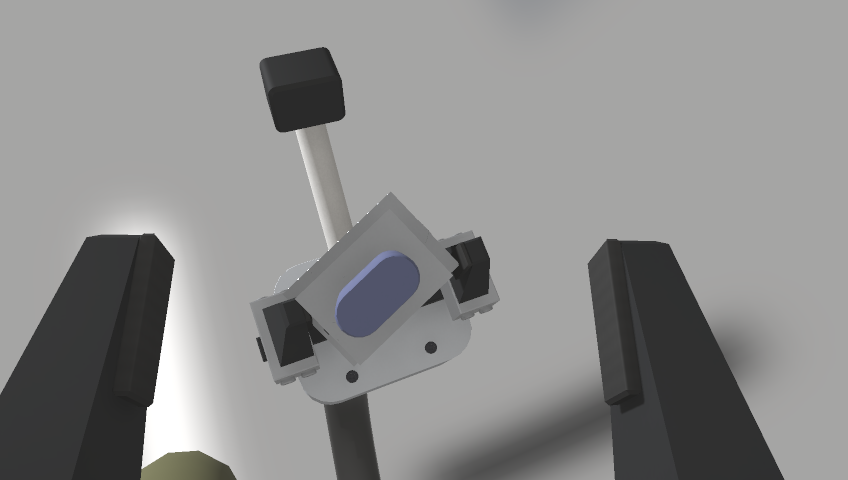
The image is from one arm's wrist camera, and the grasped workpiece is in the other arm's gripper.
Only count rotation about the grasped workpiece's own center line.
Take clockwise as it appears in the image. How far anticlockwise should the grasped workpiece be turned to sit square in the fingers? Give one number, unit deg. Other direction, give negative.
-26
